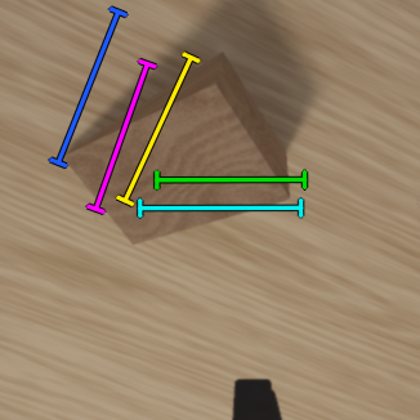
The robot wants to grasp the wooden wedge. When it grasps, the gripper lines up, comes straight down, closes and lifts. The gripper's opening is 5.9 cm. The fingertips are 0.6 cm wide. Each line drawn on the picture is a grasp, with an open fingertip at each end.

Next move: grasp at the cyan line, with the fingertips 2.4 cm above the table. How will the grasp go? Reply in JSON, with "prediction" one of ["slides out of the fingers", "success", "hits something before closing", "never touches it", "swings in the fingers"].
{"prediction": "slides out of the fingers"}
